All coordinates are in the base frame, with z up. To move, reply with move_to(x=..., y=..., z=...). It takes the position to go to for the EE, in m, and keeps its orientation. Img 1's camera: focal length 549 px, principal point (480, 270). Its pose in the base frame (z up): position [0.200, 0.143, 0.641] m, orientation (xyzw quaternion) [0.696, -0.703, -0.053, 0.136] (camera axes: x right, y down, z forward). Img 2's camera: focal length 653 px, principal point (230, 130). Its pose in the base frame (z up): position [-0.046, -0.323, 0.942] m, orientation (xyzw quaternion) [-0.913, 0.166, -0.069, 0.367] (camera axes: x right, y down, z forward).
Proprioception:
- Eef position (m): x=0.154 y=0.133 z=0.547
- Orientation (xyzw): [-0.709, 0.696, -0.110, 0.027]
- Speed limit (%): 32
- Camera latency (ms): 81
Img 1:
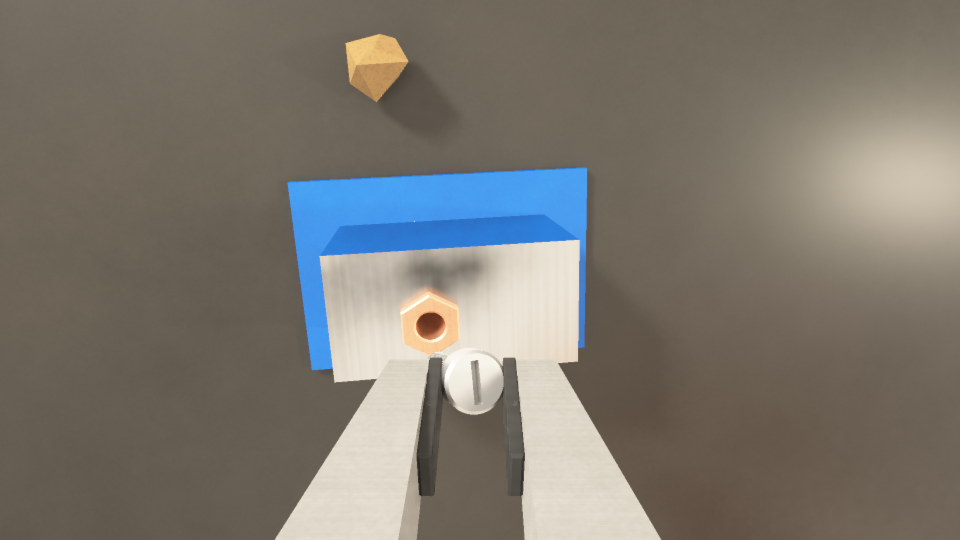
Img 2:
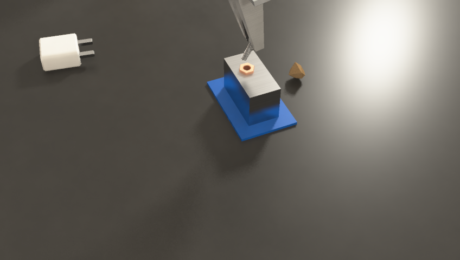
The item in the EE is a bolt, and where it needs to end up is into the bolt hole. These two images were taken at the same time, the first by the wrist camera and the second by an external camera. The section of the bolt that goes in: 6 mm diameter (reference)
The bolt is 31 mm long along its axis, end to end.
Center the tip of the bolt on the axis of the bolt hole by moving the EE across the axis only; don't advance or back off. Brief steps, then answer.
Now at x=0.154 y=0.133 z=0.547
Move by x=0.004 y=0.001 z=0.000
x: 0.154 + 0.004 = 0.158
y: 0.133 + 0.001 = 0.134
z: 0.547 + 0.000 = 0.547
=> move_to(x=0.158, y=0.134, z=0.547)
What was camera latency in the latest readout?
81 ms
